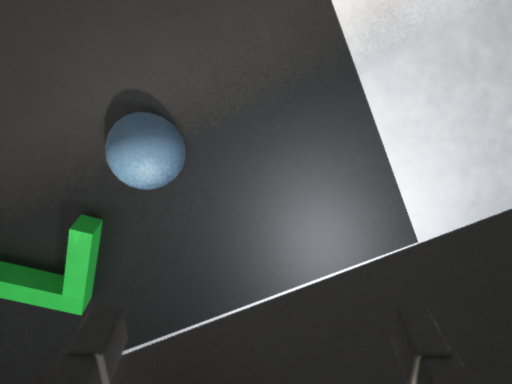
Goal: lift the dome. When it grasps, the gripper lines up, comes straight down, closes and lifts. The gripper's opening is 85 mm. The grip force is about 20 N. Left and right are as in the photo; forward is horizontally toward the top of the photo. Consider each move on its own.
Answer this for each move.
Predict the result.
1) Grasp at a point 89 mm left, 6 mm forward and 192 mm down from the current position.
It slips out of the fingers as they lift.
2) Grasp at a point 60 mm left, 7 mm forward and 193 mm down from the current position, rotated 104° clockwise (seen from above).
A finger hits the dome on the way in.
